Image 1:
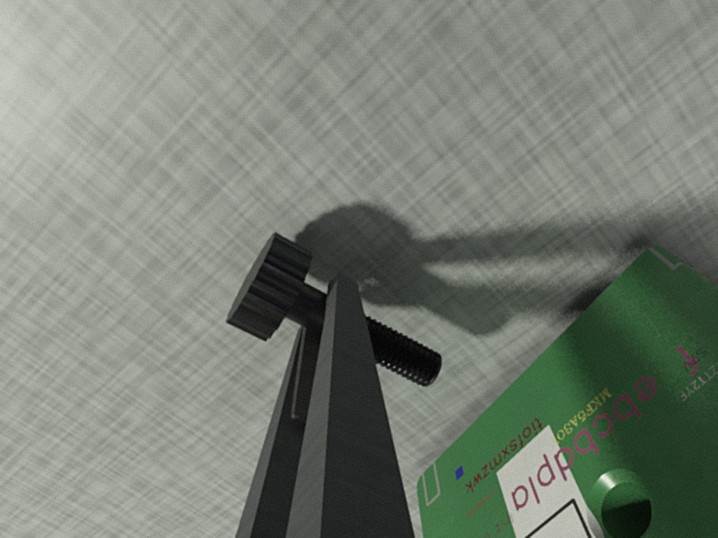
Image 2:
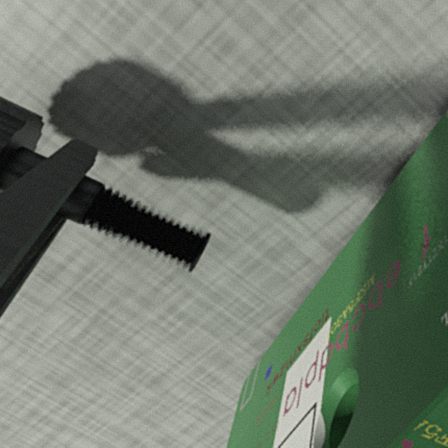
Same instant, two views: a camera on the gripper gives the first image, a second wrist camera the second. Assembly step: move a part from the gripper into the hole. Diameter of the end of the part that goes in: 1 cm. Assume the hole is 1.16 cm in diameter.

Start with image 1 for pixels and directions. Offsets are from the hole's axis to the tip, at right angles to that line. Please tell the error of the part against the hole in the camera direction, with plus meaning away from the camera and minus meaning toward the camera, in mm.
+39 mm
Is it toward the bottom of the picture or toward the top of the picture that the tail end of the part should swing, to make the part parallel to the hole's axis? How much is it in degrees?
0°
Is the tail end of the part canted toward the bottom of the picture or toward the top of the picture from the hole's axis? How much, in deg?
0°
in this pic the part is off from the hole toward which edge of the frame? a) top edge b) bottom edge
a
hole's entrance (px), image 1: (618, 507)
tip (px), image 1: (431, 370)
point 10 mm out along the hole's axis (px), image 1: (582, 489)
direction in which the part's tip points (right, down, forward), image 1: [0.85, 0.47, 0.26]
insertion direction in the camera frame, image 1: [0.84, 0.47, 0.26]
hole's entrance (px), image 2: (335, 413)
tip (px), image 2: (201, 253)
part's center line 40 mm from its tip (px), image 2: (21, 172)
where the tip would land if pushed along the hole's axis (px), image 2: (319, 307)
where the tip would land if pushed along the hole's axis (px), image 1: (519, 416)
